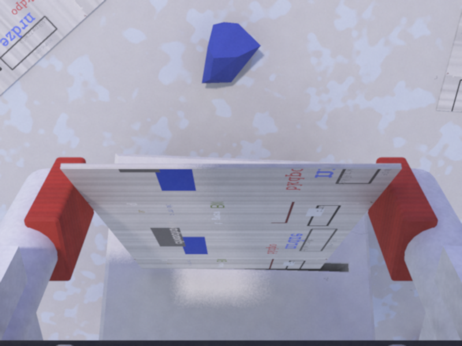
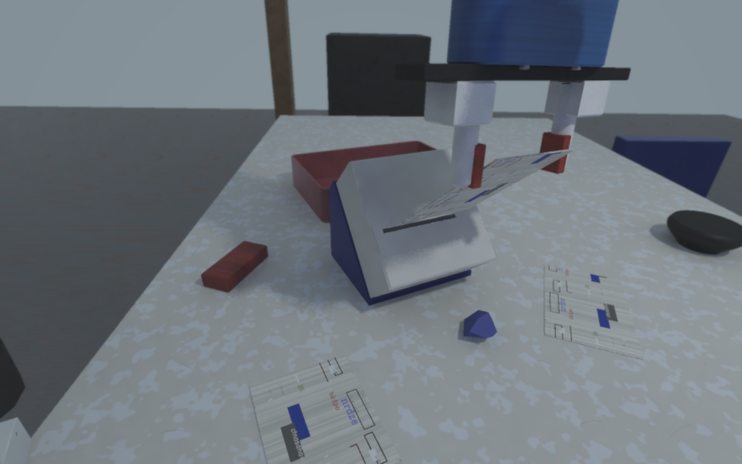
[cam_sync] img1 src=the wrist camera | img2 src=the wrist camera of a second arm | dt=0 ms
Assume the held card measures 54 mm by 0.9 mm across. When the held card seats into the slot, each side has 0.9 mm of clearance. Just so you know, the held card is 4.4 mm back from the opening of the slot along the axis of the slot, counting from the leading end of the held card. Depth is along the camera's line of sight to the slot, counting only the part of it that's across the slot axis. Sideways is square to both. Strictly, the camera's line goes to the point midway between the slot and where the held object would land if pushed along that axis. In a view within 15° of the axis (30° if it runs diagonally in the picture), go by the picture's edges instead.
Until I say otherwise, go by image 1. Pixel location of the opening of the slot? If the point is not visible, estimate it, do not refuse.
(261, 265)
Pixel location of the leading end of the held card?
(231, 267)
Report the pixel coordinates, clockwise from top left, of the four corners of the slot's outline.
(172, 258), (348, 263), (349, 271), (172, 266)
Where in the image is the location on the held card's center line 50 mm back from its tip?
(231, 224)
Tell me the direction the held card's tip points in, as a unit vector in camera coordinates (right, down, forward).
[0.00, 0.35, 0.94]
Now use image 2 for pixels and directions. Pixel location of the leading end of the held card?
(436, 215)
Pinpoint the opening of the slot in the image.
(421, 222)
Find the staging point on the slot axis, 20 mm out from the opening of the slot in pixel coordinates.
(435, 212)
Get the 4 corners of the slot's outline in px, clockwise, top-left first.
(382, 229), (455, 213), (456, 217), (383, 233)
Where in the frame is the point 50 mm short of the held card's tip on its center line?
(486, 185)
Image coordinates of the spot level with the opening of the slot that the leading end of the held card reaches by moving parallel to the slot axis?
(433, 217)
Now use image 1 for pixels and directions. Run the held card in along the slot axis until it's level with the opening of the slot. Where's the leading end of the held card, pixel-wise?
(229, 269)
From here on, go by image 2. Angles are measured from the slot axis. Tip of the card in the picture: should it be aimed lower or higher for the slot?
lower
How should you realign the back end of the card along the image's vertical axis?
Tilt it up
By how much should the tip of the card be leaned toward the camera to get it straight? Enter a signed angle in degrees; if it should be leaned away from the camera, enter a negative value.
-4°
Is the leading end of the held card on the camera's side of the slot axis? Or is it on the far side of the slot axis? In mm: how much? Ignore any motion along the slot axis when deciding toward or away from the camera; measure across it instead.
far side, 10.0 mm
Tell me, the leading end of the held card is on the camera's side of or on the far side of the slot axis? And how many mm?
far side, 10.0 mm
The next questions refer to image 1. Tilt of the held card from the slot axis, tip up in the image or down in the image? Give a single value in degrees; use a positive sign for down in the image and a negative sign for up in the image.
1
